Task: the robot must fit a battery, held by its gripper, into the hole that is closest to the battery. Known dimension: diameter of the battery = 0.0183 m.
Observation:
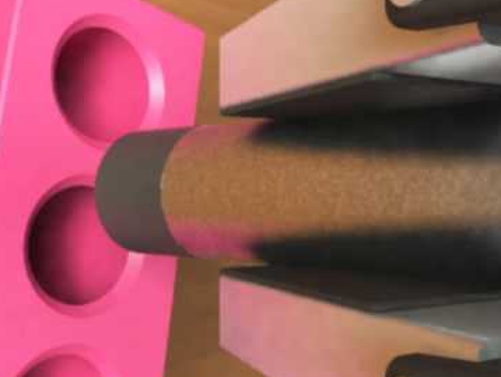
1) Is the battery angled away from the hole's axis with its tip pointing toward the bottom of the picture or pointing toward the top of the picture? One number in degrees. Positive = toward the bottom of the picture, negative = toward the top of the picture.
-1
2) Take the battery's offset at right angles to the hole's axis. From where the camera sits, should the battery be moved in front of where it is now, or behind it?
behind
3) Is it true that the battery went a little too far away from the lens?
No
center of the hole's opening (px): (89,245)
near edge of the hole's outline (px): (34,246)
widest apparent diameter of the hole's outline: 122 px
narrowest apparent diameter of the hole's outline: 101 px
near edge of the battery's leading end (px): (92,189)
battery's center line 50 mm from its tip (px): (459,192)
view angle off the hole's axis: 36°
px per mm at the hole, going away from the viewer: 5.2
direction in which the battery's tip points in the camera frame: [-0.79, 0.00, 0.62]
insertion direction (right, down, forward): [-0.79, 0.02, 0.61]
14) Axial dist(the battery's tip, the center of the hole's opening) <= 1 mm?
no
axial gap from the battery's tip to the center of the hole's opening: 13.9 mm
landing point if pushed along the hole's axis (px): (87,193)
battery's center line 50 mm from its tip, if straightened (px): (460,183)
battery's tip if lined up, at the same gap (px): (145,248)
